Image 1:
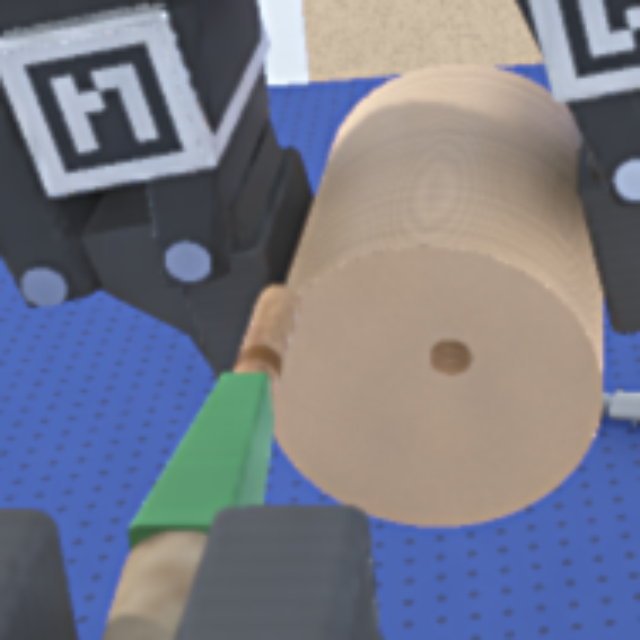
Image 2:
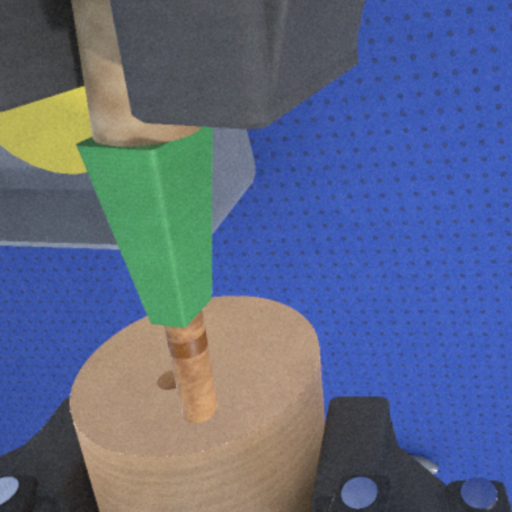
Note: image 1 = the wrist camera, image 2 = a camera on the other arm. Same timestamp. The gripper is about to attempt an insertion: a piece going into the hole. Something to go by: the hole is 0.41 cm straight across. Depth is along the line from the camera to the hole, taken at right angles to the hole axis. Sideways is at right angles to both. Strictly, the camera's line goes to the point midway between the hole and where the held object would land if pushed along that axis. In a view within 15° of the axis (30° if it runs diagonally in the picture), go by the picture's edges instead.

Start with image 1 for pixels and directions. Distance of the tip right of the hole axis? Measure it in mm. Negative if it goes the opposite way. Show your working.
Tip at (280, 302), hole at (450, 357)
Gap along the axis ≈ 9.3 mm
Pushed straight in, it lands at (301, 240)
Its miss has a component of 172.0 px left
Scale that way ≈ 10.89 px/mm
Offset = 172.0 / 10.89 = 15.8 mm
So: -15.8

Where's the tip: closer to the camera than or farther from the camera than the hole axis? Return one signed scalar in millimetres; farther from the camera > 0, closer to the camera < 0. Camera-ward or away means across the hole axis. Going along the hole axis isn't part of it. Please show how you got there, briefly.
Image 1: tip at (280, 302), hole at (450, 357)
Image 2: tip at (200, 410), hole at (173, 379)
Let g be the gap along the axis, d the offset away from image 1's camera, and s the offset to the right in image 1
s ≈ -15.8 mm
In image 1 it looks -2.6 mm out along the axis: 0.62 g + 0.78 d + 0.07 s = -2.6
In image 2 it looks 1.9 mm across the axis (right is positive): 0.81 d - 0.59 s = 1.9
Solving: g = 9.1 mm, d = -9.2 mm
So: -9.2
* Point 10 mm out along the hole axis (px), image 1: (439, 430)
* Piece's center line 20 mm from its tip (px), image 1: (224, 469)
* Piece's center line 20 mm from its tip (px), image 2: (169, 239)
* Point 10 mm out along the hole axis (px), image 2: (160, 316)
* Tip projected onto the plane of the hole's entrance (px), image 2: (212, 476)
